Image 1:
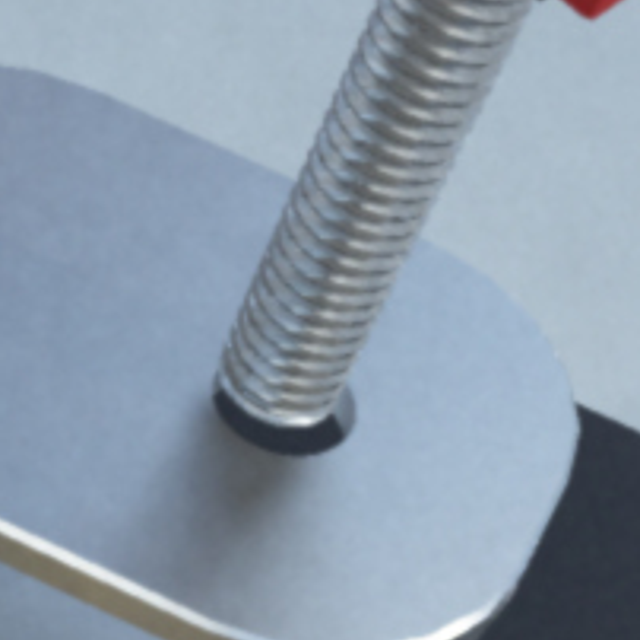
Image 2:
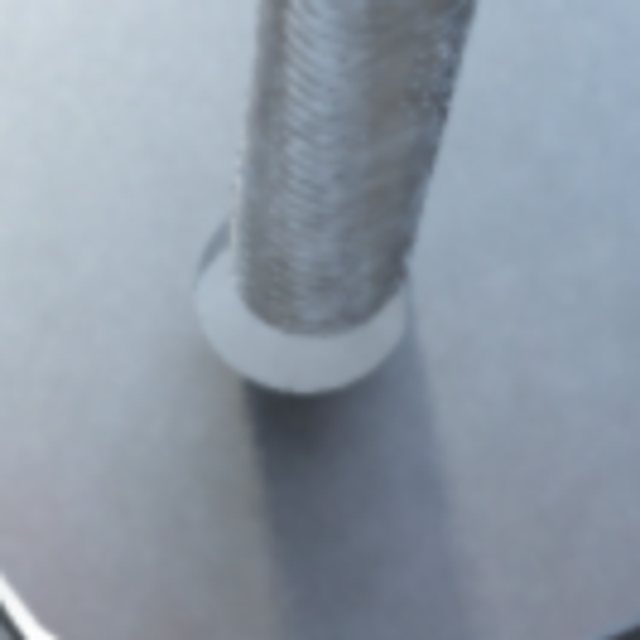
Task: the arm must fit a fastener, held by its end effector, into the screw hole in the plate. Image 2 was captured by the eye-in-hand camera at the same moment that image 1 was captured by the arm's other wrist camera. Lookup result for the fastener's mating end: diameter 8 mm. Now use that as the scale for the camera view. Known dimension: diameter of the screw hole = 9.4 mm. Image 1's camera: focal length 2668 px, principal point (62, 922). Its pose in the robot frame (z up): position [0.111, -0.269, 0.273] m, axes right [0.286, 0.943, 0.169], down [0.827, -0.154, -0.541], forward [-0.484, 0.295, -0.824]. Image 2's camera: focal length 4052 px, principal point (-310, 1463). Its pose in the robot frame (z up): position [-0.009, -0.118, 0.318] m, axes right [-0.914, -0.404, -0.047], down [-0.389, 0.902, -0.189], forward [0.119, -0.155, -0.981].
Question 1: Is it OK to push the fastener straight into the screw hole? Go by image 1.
Not yet. Swing the fastener's upper end 6 deg to the left and 5 deg toward the viewer, pivoting on its tip. Shift the fastener 0.09 cm to the right and 0.06 cm away from the viewer. Then slide it straight in.
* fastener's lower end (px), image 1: (274, 384)
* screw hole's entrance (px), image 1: (284, 400)
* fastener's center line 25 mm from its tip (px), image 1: (430, 52)
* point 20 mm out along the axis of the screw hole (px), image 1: (368, 151)
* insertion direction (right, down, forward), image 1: [-0.17, 0.54, 0.82]
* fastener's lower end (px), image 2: (316, 252)
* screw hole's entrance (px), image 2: (303, 290)
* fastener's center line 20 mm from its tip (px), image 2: (355, 61)
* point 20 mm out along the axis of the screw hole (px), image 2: (356, 43)
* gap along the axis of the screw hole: 0.15 cm
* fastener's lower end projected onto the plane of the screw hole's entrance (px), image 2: (312, 269)
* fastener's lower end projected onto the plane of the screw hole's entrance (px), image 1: (269, 402)
